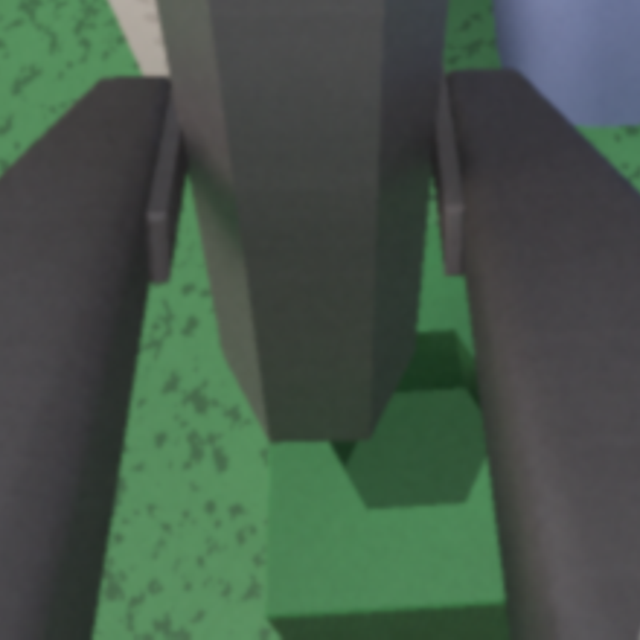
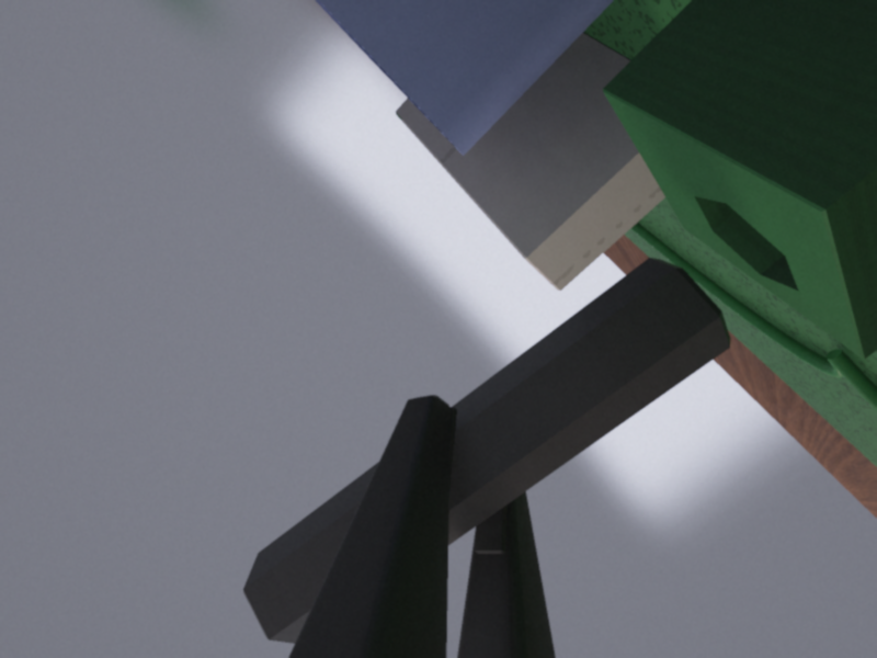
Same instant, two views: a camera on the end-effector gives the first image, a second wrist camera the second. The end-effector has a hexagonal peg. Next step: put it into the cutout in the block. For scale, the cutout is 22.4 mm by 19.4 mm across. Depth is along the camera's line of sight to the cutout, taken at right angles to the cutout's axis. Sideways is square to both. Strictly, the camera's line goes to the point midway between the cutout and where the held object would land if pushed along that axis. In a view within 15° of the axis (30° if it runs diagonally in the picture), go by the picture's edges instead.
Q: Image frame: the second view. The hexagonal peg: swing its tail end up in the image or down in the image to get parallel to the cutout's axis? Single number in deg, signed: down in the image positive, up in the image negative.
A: +4
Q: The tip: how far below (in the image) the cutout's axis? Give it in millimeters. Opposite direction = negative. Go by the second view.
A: +1.7
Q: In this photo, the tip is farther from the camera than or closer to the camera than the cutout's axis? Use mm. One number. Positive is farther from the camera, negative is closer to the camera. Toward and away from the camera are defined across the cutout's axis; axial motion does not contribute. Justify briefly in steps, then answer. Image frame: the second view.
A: The second view: tip at (694, 297), cutout at (744, 242)
The first view: tip at (319, 356), cutout at (412, 416)
Let g be the gap along the axis, d the offset away from the second view's camera, and s the offset downward in the second view
s ≈ 1.7 mm
In the second view it looks 12.4 mm out along the axis: 0.97 g + 0.23 d = 12.4
In the first view it looks -8.3 mm across the axis (right is positive): -0.69 d - 0.72 s = -8.3
Solving: g = 10.4 mm, d = 10.3 mm
Answer: +10.3
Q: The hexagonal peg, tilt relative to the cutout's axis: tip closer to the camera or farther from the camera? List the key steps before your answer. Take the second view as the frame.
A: If it were straight, the hexagonal peg would be seen about 83° from end-on
It's seen about 77° from end-on
Its tail end leans 83 - 77 = 6° closer to the camera, so its tip points farther from the camera
Answer: farther
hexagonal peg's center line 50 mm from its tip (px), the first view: (310, 158)
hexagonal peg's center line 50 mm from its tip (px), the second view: (481, 451)
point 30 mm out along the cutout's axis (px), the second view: (602, 360)
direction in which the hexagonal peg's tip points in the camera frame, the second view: [0.77, -0.61, -0.16]
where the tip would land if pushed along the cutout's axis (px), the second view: (741, 258)
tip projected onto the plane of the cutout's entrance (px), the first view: (331, 386)
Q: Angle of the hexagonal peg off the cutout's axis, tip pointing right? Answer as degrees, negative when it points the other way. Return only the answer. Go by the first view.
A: -7
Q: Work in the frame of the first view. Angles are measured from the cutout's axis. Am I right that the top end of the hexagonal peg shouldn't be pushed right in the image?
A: Yes
